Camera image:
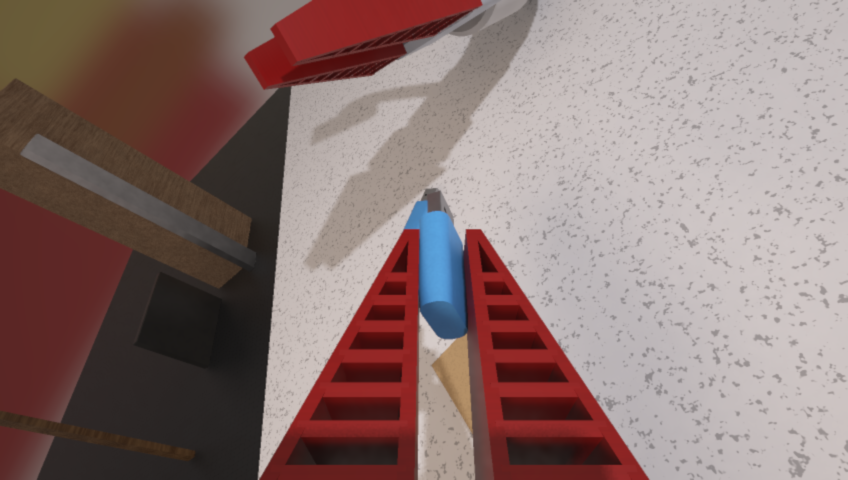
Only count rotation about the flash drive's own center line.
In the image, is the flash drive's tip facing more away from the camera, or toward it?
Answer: Away

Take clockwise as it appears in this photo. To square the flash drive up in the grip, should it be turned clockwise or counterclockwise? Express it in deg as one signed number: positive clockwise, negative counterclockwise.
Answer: 22
